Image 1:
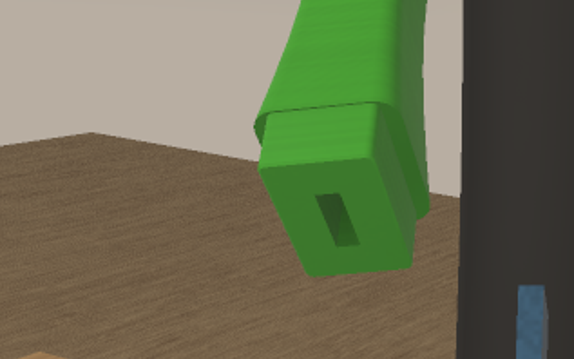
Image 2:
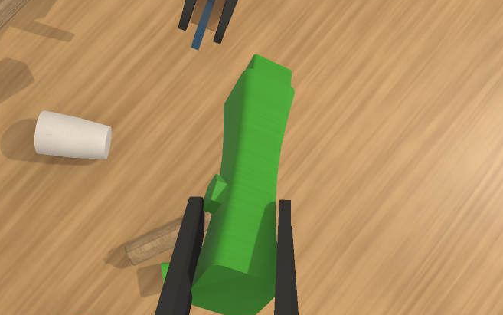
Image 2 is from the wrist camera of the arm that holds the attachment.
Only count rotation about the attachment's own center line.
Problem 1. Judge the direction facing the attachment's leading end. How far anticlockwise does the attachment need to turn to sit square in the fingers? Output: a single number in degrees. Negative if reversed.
-26.4
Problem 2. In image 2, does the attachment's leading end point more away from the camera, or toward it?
Away
